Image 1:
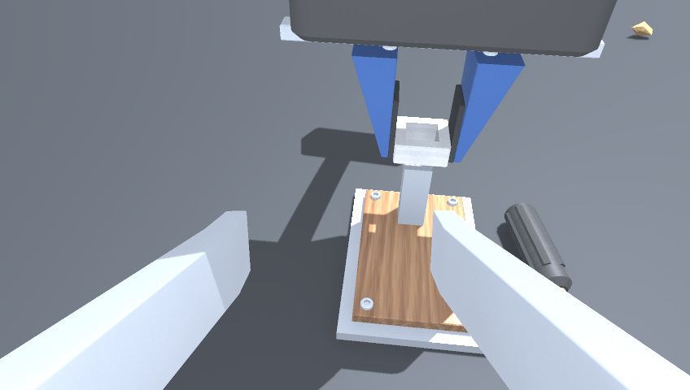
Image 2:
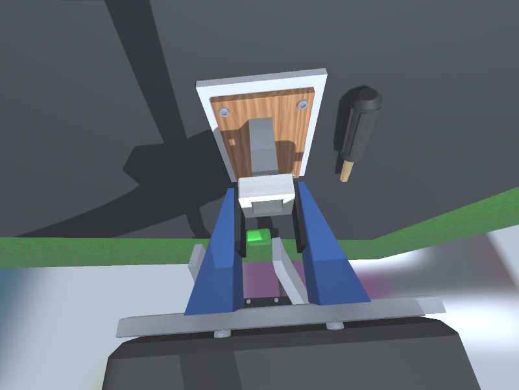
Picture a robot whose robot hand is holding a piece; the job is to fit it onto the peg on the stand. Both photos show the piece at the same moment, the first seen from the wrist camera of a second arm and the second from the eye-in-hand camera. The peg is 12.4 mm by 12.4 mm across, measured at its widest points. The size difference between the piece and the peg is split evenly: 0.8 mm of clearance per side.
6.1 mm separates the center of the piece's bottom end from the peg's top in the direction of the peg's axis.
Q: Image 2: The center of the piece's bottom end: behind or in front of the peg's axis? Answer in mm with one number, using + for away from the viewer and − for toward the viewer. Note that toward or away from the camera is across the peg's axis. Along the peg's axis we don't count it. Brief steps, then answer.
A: Image 2: leading end at [265, 188], peg at [265, 177]
Image 1: leading end at [419, 150], peg at [418, 162]
Let g be the gap along the axis, d the offset away from image 2's camera, and s the offset to the right in image 2
s ≈ -0.2 mm
In image 2 it looks 5.0 mm out along the axis: 0.86 g + 0.51 d = 5.0
In image 1 it looks 5.4 mm out along the axis: 0.81 g - 0.58 d + 0.06 s = 5.4
Solving: g = 6.2 mm, d = -0.7 mm
So: -0.7

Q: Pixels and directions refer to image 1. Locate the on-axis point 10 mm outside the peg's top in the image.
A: [421, 143]

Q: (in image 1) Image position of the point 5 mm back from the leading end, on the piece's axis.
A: [420, 140]

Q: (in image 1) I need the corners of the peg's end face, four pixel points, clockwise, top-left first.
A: [404, 153], [431, 155], [432, 171], [404, 169]

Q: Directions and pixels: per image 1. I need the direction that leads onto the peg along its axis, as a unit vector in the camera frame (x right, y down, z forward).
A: [-0.02, 0.76, 0.65]

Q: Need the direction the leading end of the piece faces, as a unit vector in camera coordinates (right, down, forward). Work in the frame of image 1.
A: [-0.02, 0.76, 0.65]

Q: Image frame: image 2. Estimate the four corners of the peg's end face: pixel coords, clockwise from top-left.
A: [251, 172], [278, 169], [277, 182], [254, 184]

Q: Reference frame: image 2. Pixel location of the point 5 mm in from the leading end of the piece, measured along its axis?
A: [266, 197]

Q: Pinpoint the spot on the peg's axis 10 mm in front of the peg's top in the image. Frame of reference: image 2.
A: [267, 195]

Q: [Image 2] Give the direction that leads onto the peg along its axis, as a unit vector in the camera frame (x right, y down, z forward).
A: [-0.07, -0.89, 0.46]

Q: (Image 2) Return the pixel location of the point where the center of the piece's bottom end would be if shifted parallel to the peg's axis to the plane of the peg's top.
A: [264, 177]

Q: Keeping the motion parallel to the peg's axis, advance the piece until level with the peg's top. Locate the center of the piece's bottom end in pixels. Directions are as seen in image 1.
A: [417, 161]
